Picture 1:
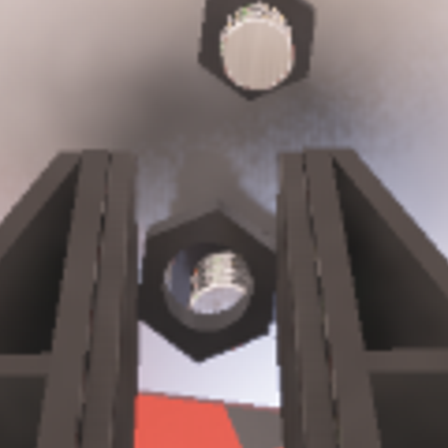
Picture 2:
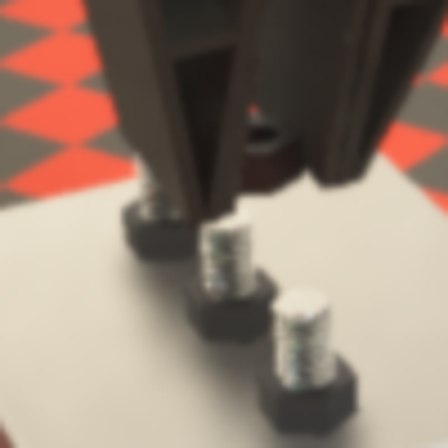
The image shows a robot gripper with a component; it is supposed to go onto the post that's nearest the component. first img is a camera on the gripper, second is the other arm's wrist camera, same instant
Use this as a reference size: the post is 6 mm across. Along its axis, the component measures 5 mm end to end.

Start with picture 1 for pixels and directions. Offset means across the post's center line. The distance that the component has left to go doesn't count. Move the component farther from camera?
Yes
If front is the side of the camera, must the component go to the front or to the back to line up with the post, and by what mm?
To the back, 7 mm.
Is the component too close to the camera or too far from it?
Too close
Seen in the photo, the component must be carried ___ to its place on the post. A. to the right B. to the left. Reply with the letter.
A
